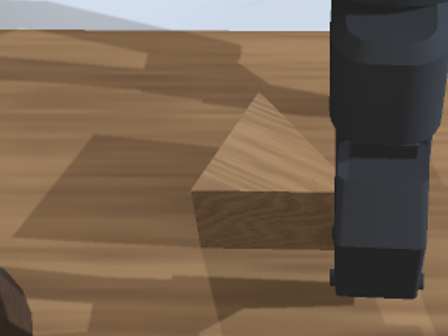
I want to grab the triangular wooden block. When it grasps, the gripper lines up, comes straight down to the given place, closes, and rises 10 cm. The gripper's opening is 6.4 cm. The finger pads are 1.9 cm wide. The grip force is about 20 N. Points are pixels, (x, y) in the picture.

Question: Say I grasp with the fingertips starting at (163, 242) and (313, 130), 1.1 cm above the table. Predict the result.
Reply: It's held firmly, and lifts cleanly.
